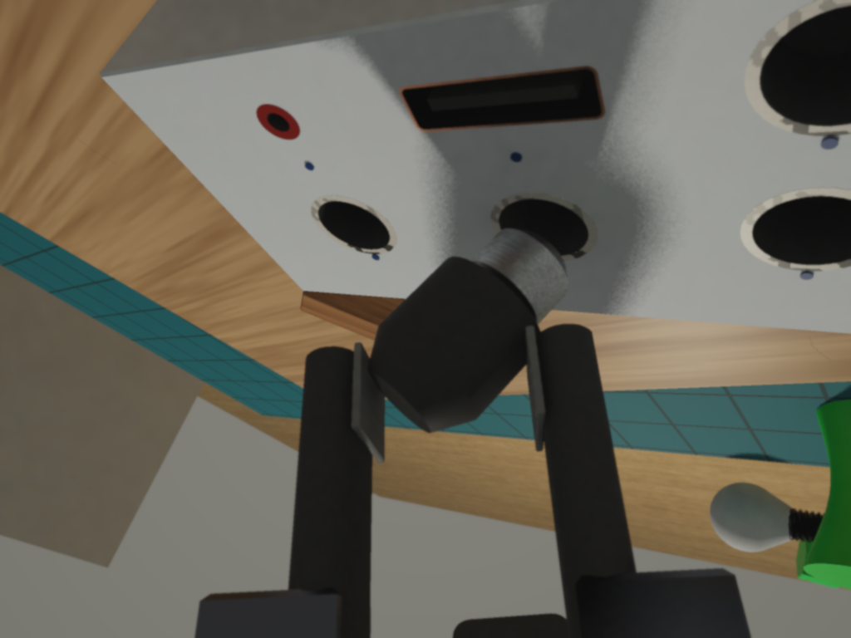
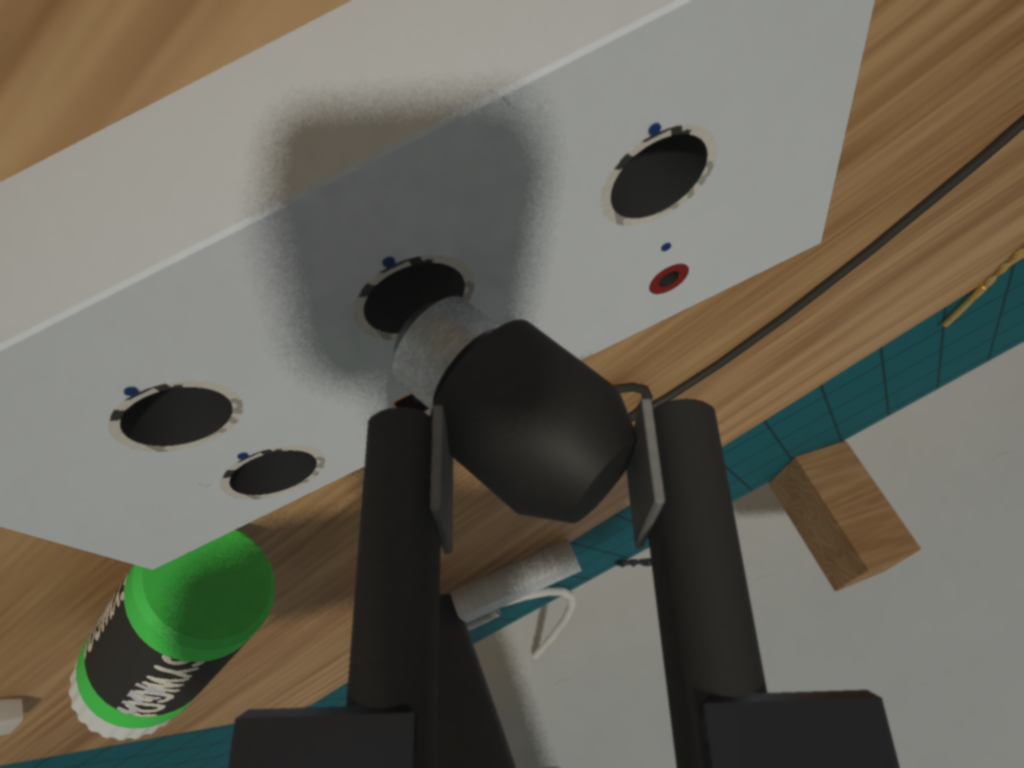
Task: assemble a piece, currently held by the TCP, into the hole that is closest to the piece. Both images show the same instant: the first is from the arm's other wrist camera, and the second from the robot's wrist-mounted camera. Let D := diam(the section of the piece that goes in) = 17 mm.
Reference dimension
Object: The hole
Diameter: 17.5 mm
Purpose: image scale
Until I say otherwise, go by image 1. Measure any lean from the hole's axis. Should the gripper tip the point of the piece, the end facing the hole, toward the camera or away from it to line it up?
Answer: Away from it
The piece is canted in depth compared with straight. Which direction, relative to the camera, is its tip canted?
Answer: Toward the camera
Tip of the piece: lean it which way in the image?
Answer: Left
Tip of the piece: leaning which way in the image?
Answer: Right
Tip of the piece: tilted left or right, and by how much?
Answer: Right by 25°
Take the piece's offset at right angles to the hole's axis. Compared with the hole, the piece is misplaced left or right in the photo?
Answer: Right
